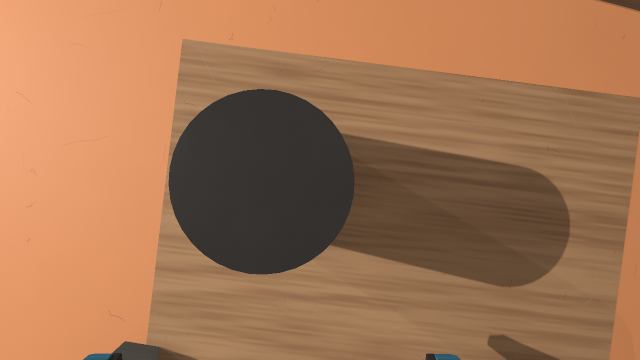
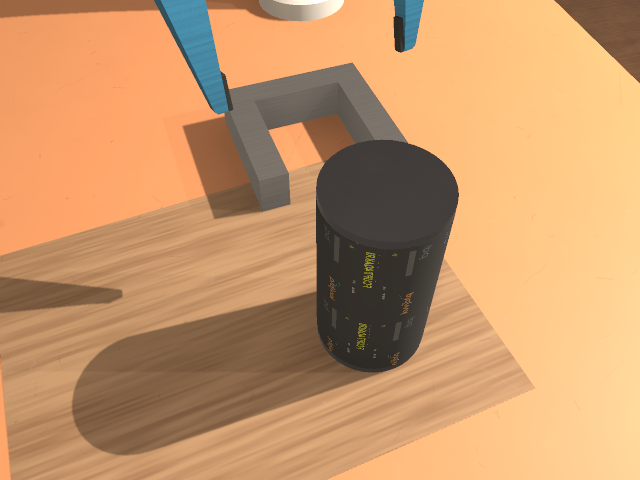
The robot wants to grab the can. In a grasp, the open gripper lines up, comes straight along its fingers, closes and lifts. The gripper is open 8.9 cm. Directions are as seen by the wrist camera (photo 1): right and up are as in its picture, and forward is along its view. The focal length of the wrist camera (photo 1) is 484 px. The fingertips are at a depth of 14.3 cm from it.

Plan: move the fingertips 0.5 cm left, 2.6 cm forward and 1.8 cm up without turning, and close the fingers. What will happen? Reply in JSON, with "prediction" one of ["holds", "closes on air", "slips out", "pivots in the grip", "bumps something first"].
{"prediction": "closes on air"}

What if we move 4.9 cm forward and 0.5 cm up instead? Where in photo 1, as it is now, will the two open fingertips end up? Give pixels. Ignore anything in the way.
[173, 300] and [398, 302]

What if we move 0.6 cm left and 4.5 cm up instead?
[101, 204] and [403, 207]

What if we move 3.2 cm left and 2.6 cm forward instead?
[61, 331] and [317, 332]

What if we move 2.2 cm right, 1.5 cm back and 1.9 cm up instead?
[183, 307] and [518, 309]
